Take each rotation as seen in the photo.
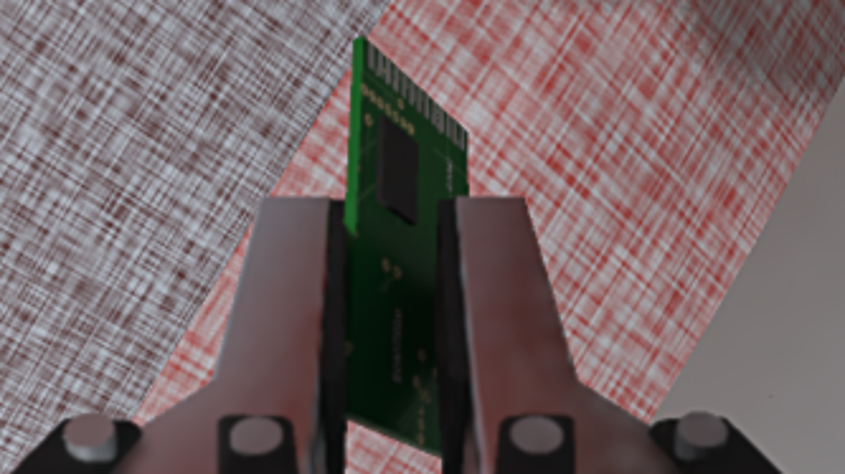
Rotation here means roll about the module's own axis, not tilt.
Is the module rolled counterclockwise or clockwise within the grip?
Counterclockwise
